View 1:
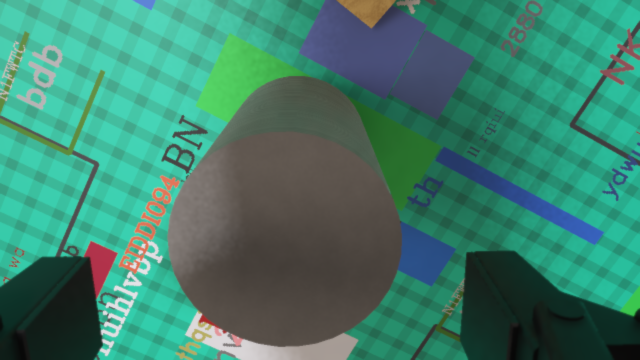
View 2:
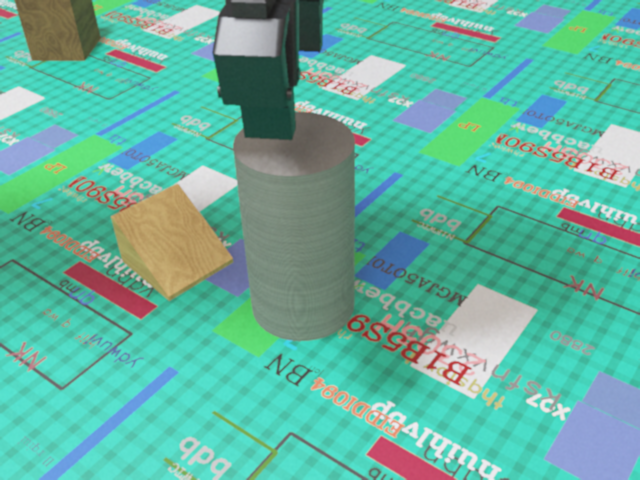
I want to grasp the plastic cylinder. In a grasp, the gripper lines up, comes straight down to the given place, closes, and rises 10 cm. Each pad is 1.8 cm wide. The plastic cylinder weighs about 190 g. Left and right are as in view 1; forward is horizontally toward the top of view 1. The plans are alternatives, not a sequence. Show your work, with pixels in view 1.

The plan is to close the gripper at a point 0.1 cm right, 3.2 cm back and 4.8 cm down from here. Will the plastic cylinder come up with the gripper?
Open fingertips: [180, 314] and [414, 311]
Their height above the table: 7.6 cm
Way in: clear.
The fingers overlap it by 2.2 cm from their tips.
They meet a corner or a slope.
That's too steep for friction to hold.
Answer: No

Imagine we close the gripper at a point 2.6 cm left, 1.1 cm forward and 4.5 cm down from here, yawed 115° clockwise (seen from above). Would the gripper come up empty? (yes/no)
Open fingertips: [144, 277] and [236, 46]
Their height above the table: 7.9 cm
Way in: clear.
The fingers overlap it by 1.9 cm from their tips.
They meet a corner or a slope.
That's too steep for friction to hold.
Answer: yes

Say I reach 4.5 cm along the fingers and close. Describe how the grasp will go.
Open fingertips: [162, 212] and [418, 209]
Their height above the table: 7.9 cm
Way in: clear.
The fingers overlap it by 1.9 cm from their tips.
Width at the pads: 5.2 cm
Once gripped, the pads press on it head-on.
Weight: about 190 g
Center of mass: [293, 180], 0.2 cm horizontally from the middle of where it's gripped
The pads can hold that.
Answer: It's held firmly, and lifts cleanly.

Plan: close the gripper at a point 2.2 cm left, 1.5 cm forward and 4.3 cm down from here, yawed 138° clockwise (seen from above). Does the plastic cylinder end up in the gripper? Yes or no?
Open fingertips: [113, 240] and [300, 66]
Their height above the table: 8.1 cm
Way in: clear.
The fingers overlap it by 1.7 cm from their tips.
They meet a corner or a slope.
That's too steep for friction to hold.
Answer: No

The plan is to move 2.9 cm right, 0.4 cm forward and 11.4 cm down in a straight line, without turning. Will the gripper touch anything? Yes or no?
Path of the gripper's tip: [280, 299] to [376, 134]
Height above the table: 12.4 cm to 1.0 cm
After 2.8 cm, a finger hits the plastic cylinder at [171, 255].
Answer: Yes

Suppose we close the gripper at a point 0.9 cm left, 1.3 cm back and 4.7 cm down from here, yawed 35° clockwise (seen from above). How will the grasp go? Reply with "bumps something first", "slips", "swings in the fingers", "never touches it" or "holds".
Open fingertips: [151, 188] and [359, 314]
Their height above the table: 7.7 cm
Way in: clear.
The fingers overlap it by 2.1 cm from their tips.
Width at the pads: 5.1 cm
Once gripped, the pads press on it about 15° from head-on.
Weight: about 190 g
Center of mass: [293, 180], 1.4 cm horizontally from the middle of where it's gripped
The pads can hold that.
Answer: holds
